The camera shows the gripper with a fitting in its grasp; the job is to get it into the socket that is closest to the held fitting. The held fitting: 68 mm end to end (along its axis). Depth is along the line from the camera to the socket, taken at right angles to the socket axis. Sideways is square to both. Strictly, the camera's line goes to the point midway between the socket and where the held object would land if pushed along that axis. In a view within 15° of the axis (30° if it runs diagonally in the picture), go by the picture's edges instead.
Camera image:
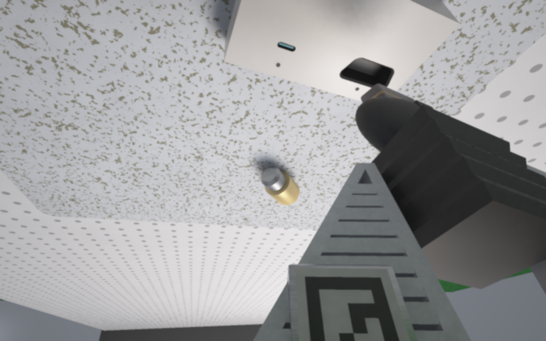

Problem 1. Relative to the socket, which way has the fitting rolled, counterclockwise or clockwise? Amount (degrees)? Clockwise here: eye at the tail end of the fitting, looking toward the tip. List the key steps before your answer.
Across its tip, its midline runs from (383, 107) to (395, 91)
Matched to the socket, that would run from (383, 107) to (395, 90)
So it's rolled about 1° clockwise
Final answer: clockwise, 1°
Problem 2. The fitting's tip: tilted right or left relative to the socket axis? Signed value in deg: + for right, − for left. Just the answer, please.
-4
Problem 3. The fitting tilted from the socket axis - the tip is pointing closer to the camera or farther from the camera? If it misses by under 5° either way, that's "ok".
farther
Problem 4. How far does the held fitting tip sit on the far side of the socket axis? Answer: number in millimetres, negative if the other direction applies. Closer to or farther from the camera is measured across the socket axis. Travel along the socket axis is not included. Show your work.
Tip at (389, 99), socket at (368, 74)
Gap along the axis ≈ 27.4 mm
Pushed straight in, it lands at (371, 57)
Its miss has a component of 13.9 px closer to the camera
Scale that way ≈ 1.63 px/mm
Offset = 13.9 / 1.63 = 8.5 mm
Final answer: -8.5
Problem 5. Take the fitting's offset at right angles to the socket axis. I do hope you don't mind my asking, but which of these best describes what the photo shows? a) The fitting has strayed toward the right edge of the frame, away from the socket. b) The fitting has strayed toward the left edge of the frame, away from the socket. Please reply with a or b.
a
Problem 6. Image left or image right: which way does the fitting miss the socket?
Image right
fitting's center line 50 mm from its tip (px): (447, 193)
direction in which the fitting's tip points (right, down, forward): [0.01, -0.68, 0.73]
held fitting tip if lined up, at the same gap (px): (385, 115)
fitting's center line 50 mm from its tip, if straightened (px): (439, 215)
